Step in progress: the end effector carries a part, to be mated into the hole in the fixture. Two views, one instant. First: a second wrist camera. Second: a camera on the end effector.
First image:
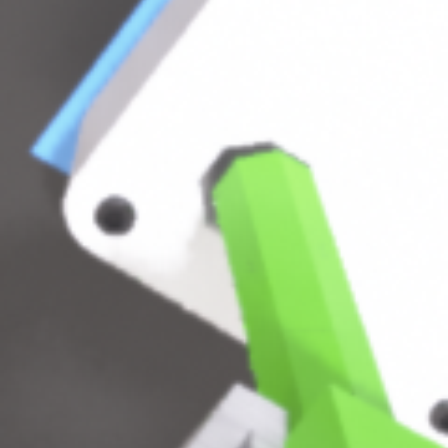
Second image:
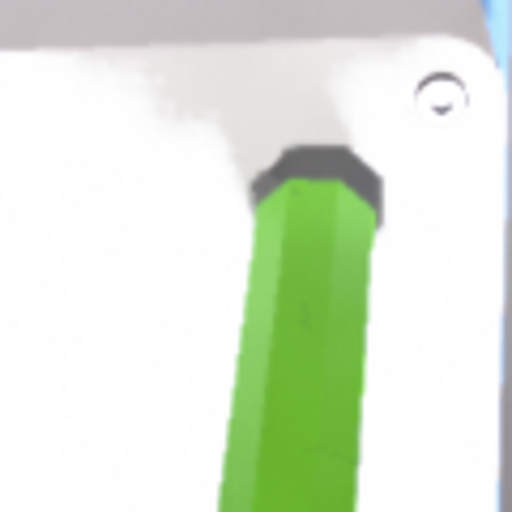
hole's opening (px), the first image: (256, 194)
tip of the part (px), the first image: (266, 199)
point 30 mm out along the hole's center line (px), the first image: (249, 368)
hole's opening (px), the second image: (319, 206)
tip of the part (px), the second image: (315, 228)
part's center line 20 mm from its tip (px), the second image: (300, 378)
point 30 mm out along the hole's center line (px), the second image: (335, 399)
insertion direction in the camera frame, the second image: [0.04, -0.47, 0.88]
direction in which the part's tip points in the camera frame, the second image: [0.13, -0.57, 0.81]
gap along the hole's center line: 2 mm
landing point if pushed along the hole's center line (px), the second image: (314, 217)
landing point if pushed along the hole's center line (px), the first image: (266, 189)
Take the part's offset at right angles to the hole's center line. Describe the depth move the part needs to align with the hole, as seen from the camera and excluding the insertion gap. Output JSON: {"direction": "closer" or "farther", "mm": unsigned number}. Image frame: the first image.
{"direction": "farther", "mm": 1}
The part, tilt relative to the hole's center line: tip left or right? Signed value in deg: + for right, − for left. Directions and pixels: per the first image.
-8
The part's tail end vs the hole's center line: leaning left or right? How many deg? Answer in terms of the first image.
right, 8°
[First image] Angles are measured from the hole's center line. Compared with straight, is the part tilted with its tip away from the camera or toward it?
It's tilted with its tip away from the camera.
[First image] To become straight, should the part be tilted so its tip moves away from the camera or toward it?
It should be tilted so its tip moves toward the camera.
